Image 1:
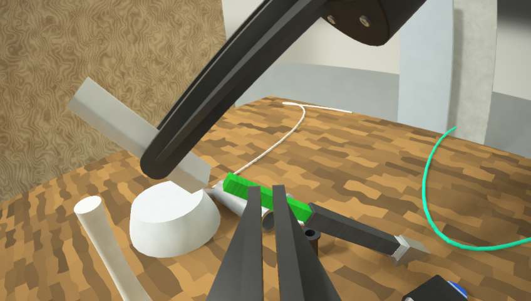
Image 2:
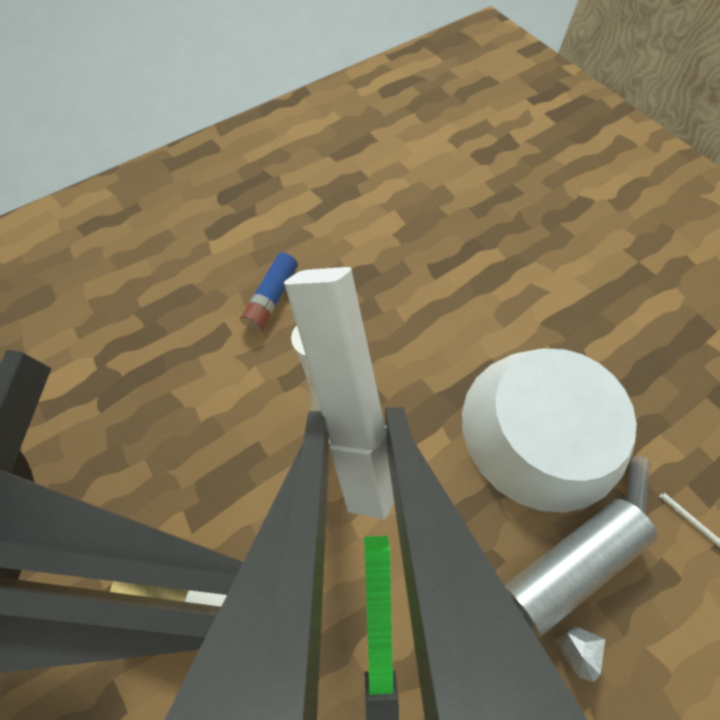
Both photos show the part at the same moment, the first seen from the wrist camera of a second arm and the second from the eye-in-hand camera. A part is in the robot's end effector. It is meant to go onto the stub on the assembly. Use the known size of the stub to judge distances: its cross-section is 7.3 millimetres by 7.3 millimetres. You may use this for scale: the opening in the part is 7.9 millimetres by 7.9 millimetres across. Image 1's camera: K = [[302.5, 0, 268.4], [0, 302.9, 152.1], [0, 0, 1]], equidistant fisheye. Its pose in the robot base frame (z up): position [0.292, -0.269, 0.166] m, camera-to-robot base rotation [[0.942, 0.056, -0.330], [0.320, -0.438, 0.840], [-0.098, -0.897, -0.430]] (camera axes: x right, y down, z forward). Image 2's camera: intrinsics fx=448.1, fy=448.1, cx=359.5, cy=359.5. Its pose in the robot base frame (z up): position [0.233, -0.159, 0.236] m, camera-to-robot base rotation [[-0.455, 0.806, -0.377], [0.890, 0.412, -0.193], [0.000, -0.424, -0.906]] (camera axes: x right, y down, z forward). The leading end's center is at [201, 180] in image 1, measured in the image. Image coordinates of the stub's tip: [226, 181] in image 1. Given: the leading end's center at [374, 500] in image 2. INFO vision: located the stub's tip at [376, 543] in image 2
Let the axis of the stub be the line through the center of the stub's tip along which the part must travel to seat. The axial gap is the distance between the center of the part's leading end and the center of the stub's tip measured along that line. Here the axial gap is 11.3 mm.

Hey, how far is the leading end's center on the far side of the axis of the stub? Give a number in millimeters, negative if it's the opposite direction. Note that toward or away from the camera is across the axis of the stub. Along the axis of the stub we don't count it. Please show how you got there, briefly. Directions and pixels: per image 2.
Image 2: leading end at [374, 500], stub at [376, 543]
Image 1: leading end at [201, 180], stub at [226, 181]
Let g be the gap along the axis, d the offset away from image 2's camera, and s the offset to the right in image 2
s ≈ -0.4 mm
In image 2 it looks 11.9 mm out along the axis: 0.83 g + 0.55 d = 11.9
In image 1 it looks 4.1 mm across the axis (down is positive): 0.88 d - 0.47 s = 4.1
Solving: g = 11.4 mm, d = 4.4 mm
Answer: 4.4

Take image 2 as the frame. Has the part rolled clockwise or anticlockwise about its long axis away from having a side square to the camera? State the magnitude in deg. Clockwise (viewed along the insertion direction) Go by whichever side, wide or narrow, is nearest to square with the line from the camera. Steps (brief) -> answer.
Across its leading end, its midline runs from [355, 497] to [393, 504]
Square to the camera, that would run from [354, 506] to [394, 495]
So it's rolled about 33° clockwise
Answer: 33° clockwise

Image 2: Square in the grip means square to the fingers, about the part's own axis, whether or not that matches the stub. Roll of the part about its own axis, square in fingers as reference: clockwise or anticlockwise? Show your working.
Across its leading end, its midline runs from [355, 497] to [393, 504]
Square in the fingers, that would run from [353, 504] to [394, 497]
So it's rolled about 26° clockwise
Answer: Clockwise

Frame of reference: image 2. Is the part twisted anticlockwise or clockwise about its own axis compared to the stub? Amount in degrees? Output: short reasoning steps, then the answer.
Across its leading end, its midline runs from [355, 497] to [393, 504]
Matched to the stub, that would run from [353, 504] to [394, 496]
So it's rolled about 27° clockwise
Answer: 27° clockwise

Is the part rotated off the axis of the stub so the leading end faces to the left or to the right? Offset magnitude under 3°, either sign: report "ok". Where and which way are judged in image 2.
Right

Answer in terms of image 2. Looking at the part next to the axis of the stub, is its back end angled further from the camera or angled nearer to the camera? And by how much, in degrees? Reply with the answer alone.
17° nearer

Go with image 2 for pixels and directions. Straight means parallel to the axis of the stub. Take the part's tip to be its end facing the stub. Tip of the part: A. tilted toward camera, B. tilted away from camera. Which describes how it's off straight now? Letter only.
B
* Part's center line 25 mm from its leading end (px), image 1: [161, 152]
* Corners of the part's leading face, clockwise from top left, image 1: [196, 174], [212, 165], [207, 186], [191, 194]
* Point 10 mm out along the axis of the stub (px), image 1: [207, 173]
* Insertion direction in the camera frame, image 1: [0.84, 0.40, 0.36]
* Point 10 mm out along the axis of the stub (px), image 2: [375, 512]
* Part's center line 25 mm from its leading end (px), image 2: [357, 435]
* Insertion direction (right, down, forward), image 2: [0.03, 0.98, 0.20]
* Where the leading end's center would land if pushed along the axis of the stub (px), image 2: [375, 534]
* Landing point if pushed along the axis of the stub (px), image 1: [222, 188]
